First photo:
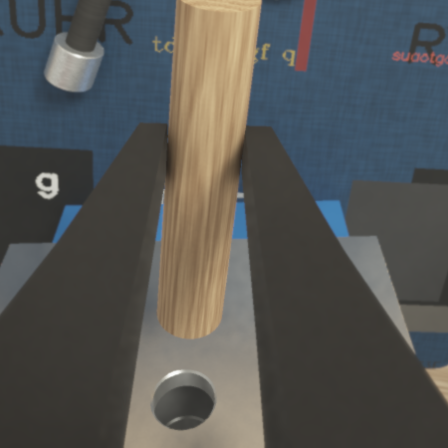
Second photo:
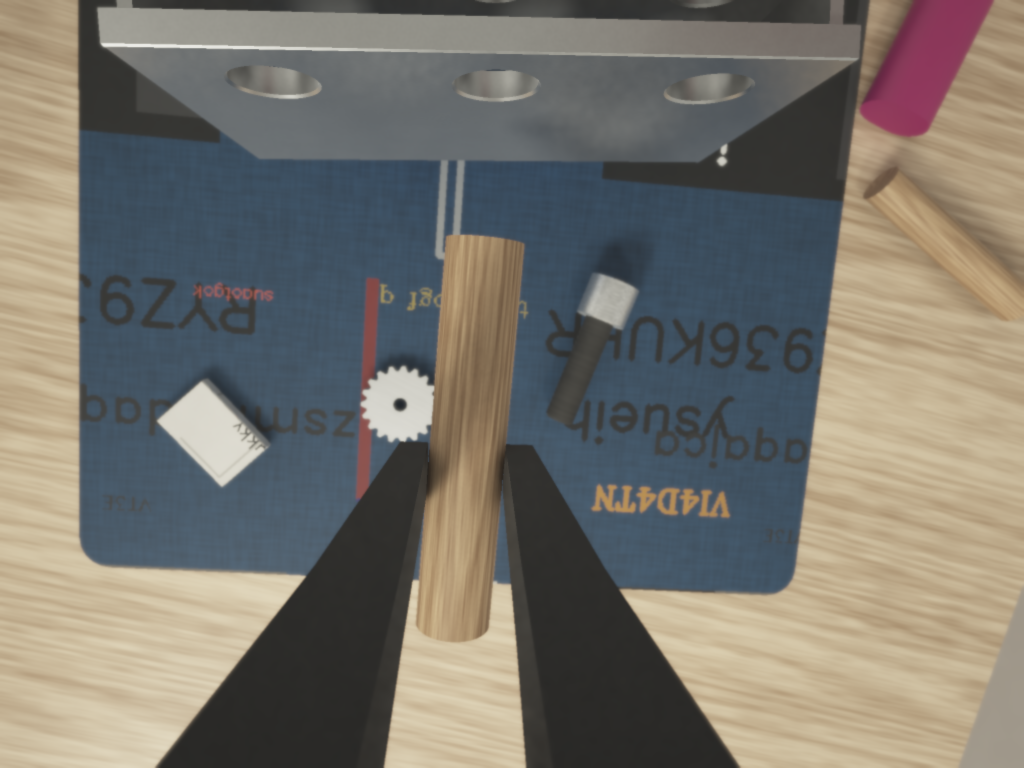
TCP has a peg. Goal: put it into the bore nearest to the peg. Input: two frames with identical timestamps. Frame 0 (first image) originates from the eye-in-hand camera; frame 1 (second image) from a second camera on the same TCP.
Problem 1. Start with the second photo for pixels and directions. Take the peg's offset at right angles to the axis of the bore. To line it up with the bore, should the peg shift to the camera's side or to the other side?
the camera's side

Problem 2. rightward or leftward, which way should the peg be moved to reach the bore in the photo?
rightward

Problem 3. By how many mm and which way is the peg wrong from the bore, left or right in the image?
3.1 mm left

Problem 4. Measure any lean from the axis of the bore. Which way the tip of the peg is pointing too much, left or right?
It points too much to the right.

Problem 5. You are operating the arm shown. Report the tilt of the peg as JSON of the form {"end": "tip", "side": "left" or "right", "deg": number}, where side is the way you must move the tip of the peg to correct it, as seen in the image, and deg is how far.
{"end": "tip", "side": "left", "deg": 6}
